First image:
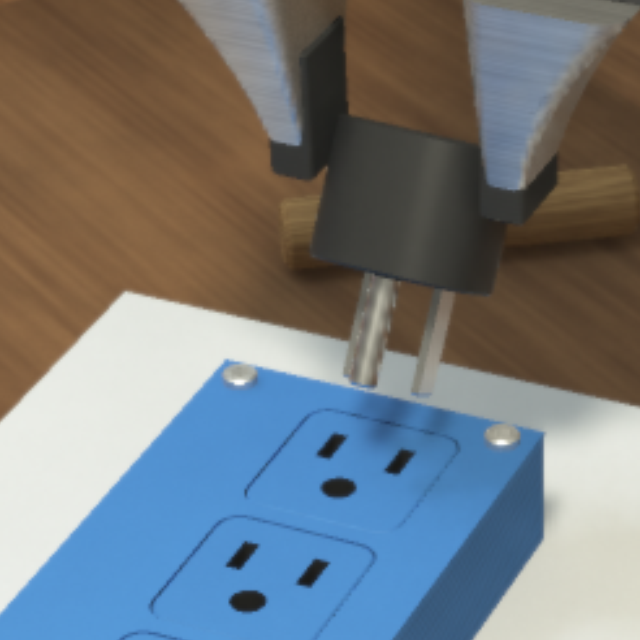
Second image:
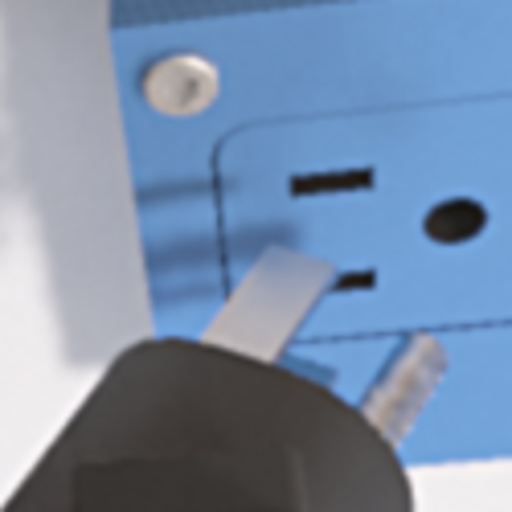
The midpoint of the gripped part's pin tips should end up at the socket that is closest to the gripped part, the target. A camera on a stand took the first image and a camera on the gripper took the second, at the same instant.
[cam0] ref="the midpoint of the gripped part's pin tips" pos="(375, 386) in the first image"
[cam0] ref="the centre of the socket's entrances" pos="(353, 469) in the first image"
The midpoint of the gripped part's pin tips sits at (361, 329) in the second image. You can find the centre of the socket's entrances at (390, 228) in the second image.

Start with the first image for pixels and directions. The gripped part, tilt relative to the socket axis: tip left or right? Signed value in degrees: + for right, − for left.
-14.3
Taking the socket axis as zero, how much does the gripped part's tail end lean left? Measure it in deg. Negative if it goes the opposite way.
-14.3
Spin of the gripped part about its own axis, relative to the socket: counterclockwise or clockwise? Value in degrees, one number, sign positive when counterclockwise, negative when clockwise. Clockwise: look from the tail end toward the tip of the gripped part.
-1.2
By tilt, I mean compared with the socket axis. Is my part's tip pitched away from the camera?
No.
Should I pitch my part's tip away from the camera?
Yes.
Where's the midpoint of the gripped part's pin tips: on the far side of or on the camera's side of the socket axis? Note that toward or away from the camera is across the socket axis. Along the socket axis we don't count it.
far side
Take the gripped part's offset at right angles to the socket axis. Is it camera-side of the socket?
No.
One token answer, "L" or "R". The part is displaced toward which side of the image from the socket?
R
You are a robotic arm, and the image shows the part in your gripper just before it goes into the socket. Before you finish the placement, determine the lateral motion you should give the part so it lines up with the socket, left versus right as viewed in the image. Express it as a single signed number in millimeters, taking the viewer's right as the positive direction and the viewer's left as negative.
-4.2 mm
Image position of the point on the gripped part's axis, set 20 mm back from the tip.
(401, 268)
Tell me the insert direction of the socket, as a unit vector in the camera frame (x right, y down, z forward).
[0.02, 0.77, 0.64]
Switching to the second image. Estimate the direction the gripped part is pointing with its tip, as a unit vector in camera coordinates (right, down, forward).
[0.53, -0.69, 0.50]
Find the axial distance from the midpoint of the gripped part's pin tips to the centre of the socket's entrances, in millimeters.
14.8
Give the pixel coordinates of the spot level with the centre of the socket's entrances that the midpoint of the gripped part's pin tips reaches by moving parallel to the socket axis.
(345, 211)
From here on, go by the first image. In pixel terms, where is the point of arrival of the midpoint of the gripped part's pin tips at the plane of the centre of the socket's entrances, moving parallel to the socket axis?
(377, 460)
